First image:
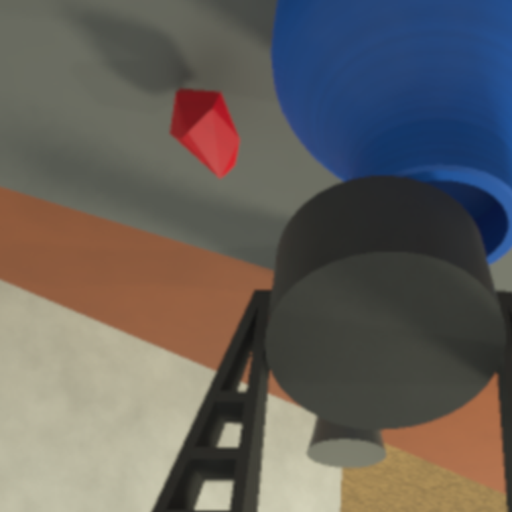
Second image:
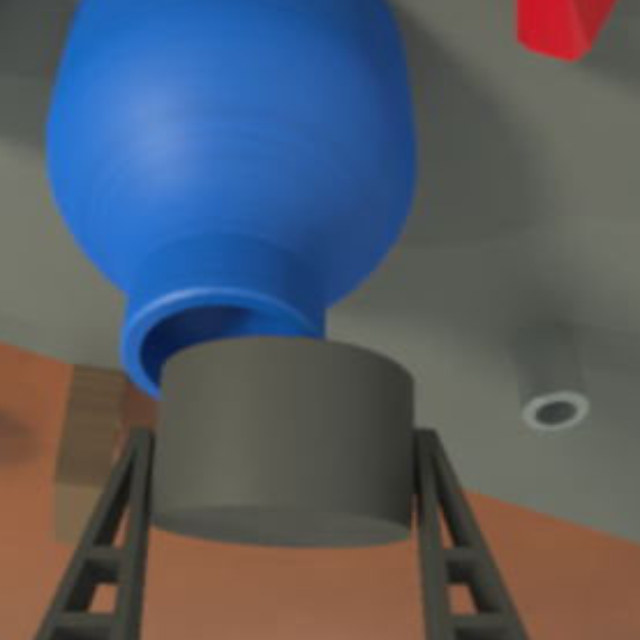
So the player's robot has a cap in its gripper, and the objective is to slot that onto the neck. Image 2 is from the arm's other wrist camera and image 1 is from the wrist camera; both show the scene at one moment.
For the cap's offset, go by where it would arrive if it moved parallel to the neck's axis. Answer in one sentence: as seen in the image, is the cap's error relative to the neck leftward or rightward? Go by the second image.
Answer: Its error is rightward.
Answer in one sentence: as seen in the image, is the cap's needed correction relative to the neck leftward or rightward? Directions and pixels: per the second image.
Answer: Its needed correction is leftward.
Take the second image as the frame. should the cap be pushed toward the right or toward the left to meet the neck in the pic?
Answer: toward the left
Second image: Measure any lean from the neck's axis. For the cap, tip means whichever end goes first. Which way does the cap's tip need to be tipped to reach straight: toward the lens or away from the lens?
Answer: Away from the lens, by 18°.
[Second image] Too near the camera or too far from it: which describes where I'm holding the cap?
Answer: Too near the camera.
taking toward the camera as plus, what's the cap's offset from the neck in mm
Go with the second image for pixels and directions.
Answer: +3.9 mm
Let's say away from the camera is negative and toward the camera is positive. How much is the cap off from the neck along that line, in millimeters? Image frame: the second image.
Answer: +3.9 mm
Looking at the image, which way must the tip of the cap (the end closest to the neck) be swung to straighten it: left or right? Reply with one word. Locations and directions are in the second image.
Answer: left
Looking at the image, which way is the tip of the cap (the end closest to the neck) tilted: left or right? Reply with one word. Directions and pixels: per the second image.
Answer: right
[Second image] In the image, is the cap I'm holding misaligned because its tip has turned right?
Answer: Yes
